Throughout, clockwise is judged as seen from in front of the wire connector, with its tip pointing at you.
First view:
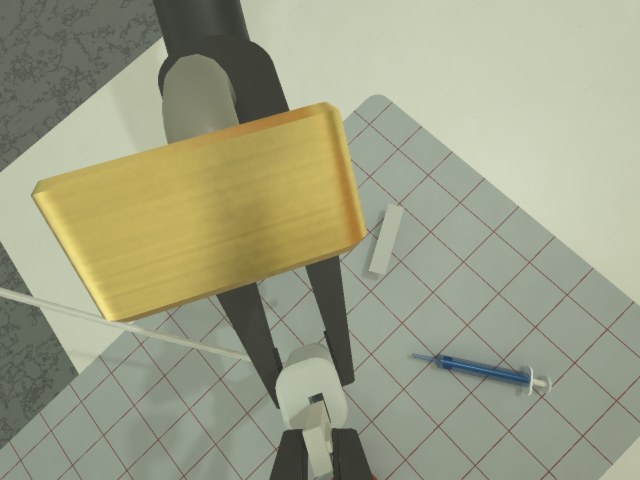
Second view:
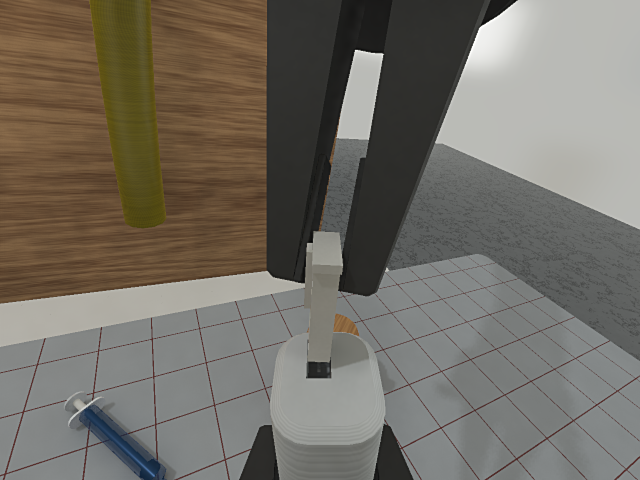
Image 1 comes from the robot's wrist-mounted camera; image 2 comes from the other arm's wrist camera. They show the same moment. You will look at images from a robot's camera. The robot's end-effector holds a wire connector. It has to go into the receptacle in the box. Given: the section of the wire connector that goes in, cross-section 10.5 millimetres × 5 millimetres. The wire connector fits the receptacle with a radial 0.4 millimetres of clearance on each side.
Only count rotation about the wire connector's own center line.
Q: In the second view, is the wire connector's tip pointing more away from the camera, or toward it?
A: away
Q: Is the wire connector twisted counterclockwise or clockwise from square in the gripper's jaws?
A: clockwise
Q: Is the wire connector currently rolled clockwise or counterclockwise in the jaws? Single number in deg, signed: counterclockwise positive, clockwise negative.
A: -18
